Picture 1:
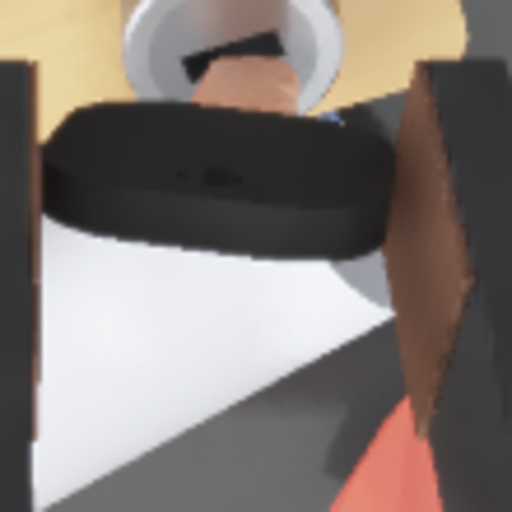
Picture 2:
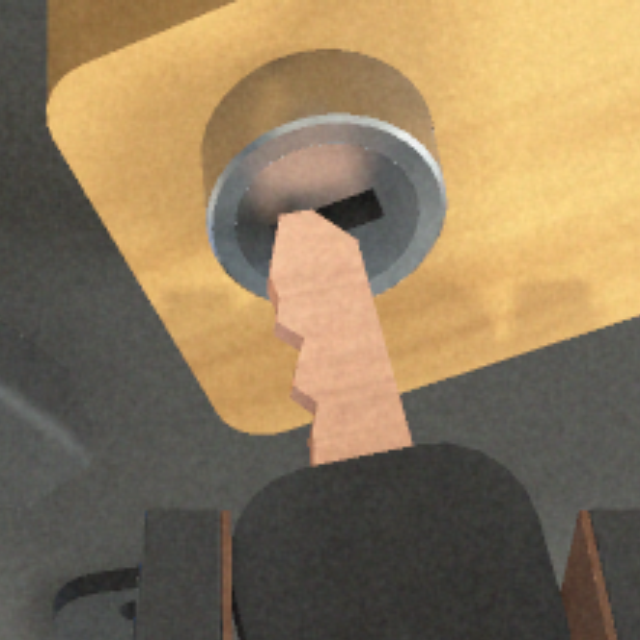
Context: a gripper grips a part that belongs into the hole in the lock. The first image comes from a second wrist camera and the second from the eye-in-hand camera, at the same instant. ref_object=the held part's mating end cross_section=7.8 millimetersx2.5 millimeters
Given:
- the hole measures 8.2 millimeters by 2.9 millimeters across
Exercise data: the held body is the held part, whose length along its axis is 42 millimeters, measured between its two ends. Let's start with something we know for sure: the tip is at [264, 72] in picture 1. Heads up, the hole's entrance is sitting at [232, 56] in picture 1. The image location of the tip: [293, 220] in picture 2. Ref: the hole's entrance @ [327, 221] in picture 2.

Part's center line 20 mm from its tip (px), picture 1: [237, 133]
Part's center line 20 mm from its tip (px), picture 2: [360, 471]
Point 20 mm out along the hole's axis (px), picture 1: [244, 220]
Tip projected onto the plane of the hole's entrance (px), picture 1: [263, 65]
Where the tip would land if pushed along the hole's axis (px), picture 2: [292, 212]
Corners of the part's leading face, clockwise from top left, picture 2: [280, 215], [311, 209], [306, 225], [276, 231]
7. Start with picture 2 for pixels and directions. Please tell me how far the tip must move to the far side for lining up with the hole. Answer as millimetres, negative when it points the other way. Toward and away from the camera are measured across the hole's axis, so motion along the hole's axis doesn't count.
+1.2
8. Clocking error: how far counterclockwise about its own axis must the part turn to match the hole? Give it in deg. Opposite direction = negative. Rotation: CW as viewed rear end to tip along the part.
+23
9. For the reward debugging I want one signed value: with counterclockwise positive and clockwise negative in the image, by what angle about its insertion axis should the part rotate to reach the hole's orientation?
23°
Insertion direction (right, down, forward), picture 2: [-0.05, -0.82, 0.57]
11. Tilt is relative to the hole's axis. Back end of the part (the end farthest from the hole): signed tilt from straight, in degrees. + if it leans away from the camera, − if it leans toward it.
25°
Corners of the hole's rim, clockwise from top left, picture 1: [179, 57], [275, 28], [286, 55], [190, 83]
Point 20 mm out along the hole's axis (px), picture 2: [354, 413]
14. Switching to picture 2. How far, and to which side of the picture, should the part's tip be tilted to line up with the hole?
7° to the right
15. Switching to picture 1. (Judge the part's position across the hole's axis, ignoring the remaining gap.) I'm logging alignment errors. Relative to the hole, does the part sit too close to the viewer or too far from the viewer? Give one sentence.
It sits too far from the viewer.
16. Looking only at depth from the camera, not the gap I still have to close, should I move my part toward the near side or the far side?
Toward the near side.
